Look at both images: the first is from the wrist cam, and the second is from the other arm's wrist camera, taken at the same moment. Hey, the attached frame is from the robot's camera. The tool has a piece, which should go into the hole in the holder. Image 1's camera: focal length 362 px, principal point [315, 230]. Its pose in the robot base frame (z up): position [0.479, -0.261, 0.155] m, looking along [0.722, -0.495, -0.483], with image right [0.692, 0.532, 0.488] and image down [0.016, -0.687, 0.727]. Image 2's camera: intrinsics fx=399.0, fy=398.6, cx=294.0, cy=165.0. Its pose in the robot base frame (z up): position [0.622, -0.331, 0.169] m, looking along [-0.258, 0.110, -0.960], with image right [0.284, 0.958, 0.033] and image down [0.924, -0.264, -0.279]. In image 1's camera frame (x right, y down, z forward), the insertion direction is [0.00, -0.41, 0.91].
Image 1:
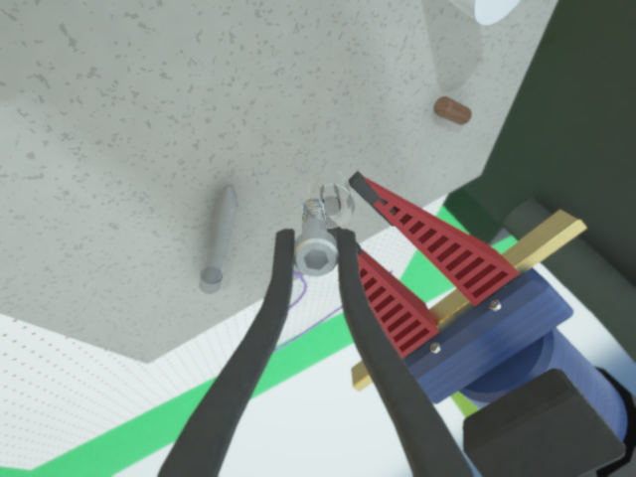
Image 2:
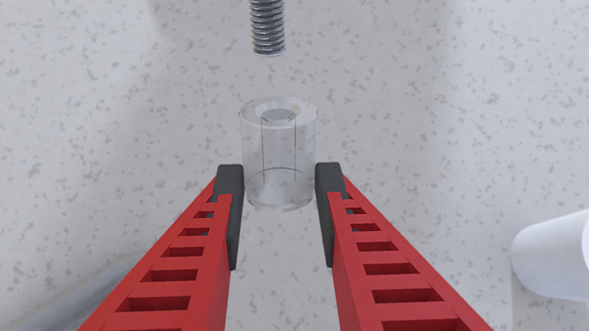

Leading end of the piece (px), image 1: [313, 207]
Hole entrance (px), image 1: [331, 207]
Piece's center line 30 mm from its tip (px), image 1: [315, 251]
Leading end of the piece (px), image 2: [269, 51]
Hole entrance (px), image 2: [278, 110]
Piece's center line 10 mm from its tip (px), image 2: [266, 7]
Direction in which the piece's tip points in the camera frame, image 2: [0.02, 0.82, 0.58]
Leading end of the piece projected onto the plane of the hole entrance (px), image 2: [270, 97]
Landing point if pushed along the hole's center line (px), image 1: [313, 197]
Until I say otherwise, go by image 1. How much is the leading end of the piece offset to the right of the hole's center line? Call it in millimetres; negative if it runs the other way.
-6.6
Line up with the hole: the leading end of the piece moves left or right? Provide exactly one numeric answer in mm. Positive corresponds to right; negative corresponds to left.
6.6
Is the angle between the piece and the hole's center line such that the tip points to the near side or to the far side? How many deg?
Near side, 4 degrees
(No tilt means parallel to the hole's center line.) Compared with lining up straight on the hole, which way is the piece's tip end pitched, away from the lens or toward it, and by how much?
Toward the lens, 4°
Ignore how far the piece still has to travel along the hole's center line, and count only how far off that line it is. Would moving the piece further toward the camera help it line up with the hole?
No
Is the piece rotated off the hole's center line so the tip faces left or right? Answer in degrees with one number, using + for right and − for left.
-1
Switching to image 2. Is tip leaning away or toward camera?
away
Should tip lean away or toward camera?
toward
